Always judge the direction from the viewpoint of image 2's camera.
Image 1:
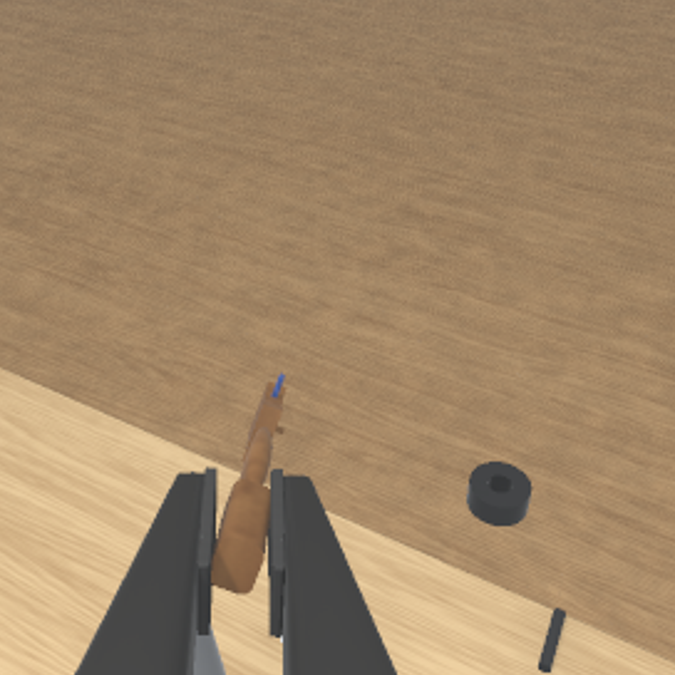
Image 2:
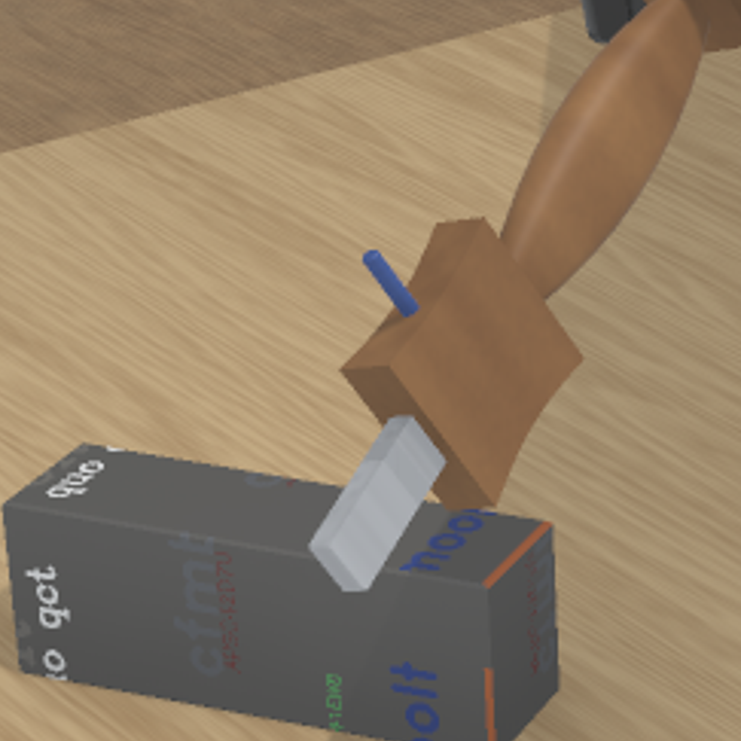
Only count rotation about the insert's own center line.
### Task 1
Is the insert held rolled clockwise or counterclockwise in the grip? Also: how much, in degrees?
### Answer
Counterclockwise, 18°
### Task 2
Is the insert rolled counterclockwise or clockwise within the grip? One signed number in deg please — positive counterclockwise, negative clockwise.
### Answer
18
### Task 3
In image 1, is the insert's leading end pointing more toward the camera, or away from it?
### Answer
Away
